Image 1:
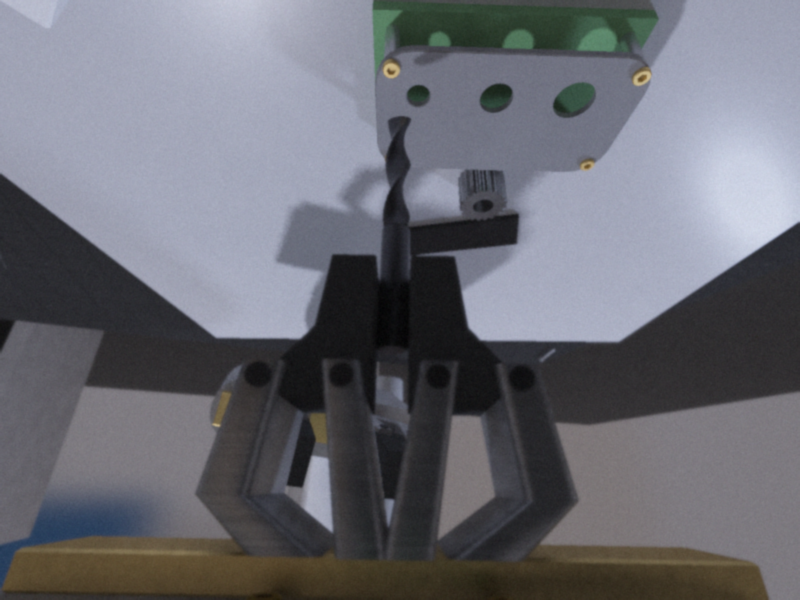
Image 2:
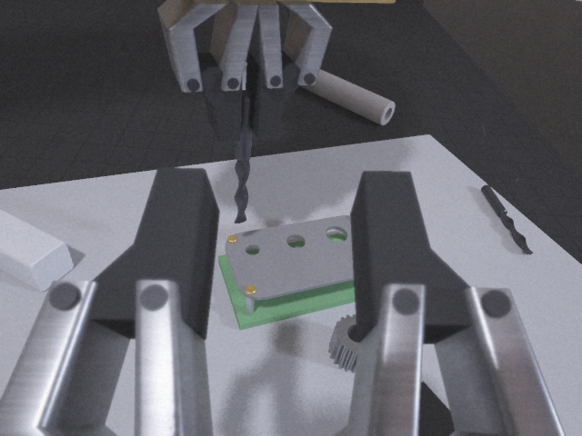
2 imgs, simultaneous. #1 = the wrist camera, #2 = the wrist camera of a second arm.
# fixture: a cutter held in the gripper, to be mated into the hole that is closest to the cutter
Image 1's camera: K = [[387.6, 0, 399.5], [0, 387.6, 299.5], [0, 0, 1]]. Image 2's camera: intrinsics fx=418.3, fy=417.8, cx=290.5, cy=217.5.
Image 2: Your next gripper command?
Shift the cutter 7.5 mm right and 3.1 mm toward the camera. Then push it straight in.
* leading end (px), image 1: (399, 120)
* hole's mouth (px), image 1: (418, 96)
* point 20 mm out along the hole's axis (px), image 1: (418, 139)
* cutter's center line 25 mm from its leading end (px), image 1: (397, 184)
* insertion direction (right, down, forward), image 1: [0.02, -0.90, 0.43]
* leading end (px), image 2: (240, 220)
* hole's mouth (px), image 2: (252, 249)
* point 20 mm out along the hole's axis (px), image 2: (254, 223)
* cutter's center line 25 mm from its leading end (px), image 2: (241, 183)
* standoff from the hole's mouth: 18.2 mm
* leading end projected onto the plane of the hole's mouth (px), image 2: (239, 244)
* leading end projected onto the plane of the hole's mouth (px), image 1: (400, 81)
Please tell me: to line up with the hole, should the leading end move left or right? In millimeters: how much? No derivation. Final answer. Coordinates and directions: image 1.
right, 6.0 mm
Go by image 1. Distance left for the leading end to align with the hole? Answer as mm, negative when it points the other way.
-6.0
